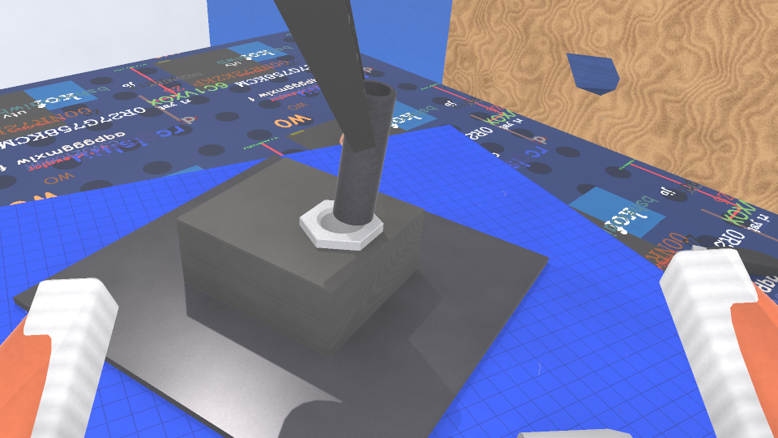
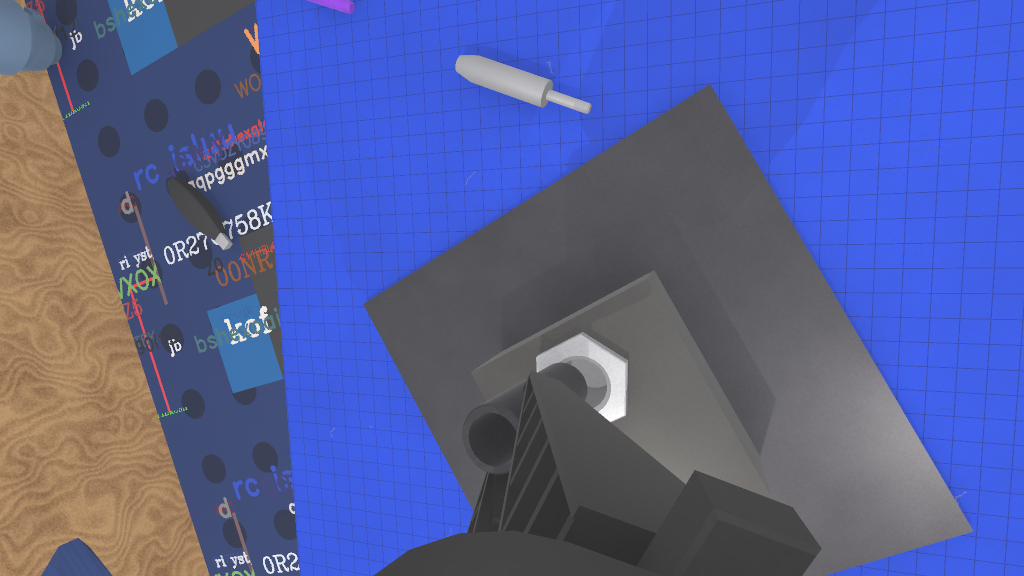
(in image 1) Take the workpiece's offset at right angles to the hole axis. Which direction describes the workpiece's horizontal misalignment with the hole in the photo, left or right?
Right

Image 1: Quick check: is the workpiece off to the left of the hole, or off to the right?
It's off to the right.

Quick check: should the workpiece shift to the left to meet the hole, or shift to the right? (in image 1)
It should shift to the left.

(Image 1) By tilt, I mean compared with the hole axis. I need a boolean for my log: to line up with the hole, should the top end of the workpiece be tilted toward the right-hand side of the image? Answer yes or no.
no

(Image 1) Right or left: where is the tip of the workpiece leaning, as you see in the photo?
left

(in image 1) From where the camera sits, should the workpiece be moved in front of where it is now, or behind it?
in front
